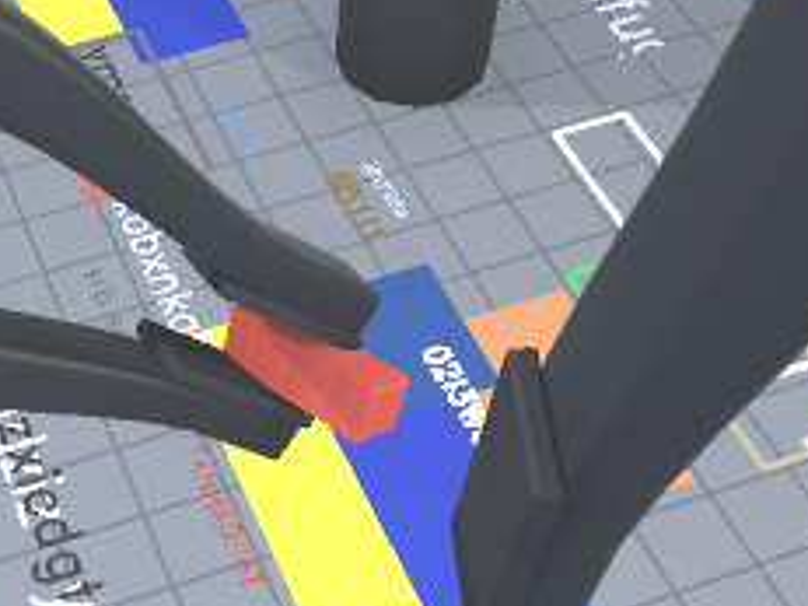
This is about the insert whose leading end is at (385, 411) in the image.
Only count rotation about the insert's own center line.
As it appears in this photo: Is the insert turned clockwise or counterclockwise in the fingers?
Counterclockwise
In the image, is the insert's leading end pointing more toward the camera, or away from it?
Toward
